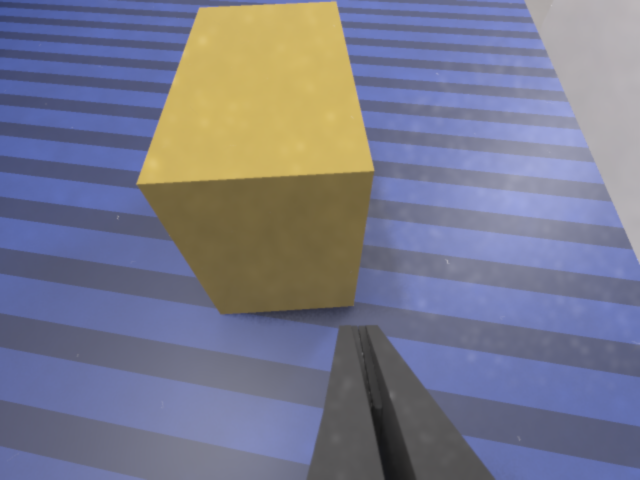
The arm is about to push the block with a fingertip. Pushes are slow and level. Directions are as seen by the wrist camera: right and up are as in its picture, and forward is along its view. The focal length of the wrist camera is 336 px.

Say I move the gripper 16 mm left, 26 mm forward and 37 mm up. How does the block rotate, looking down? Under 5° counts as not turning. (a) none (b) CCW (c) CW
a

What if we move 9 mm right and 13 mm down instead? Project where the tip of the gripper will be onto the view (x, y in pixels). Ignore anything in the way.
[386, 382]

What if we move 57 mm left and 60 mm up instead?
[172, 143]

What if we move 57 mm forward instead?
[344, 305]

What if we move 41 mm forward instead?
[346, 312]

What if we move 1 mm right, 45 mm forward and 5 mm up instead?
[349, 298]

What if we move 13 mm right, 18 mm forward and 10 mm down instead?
[386, 353]
